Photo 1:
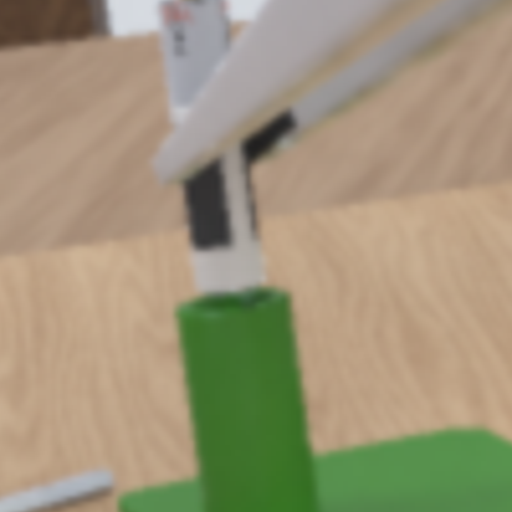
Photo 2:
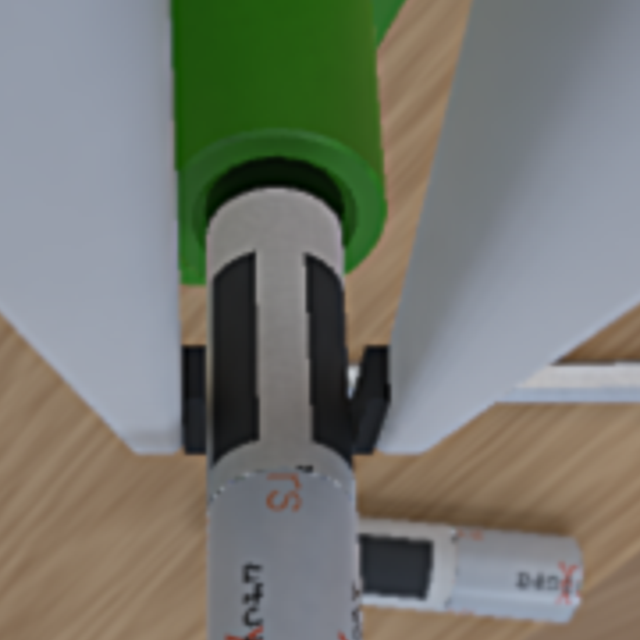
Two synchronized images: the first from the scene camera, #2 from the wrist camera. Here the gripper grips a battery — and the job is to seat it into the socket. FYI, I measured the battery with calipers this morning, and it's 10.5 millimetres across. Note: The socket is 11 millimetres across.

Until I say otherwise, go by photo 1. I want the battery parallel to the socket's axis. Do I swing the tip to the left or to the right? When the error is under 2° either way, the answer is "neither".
neither
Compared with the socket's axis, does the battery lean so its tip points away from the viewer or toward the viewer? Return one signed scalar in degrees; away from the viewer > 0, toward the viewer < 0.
0
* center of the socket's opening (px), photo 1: (232, 299)
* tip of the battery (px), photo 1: (231, 286)
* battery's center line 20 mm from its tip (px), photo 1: (213, 156)
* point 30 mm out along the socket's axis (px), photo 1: (204, 103)
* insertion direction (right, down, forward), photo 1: [0.14, 0.97, 0.18]
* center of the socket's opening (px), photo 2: (274, 219)
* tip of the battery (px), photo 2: (274, 236)
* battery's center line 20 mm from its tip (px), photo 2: (279, 429)
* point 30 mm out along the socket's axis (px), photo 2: (282, 516)
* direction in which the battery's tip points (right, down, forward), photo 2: [0.00, -0.81, 0.59]
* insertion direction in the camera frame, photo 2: [0.00, -0.81, 0.59]
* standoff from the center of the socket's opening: 2.0 mm
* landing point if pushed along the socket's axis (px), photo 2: (273, 218)
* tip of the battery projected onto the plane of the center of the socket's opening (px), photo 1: (233, 299)
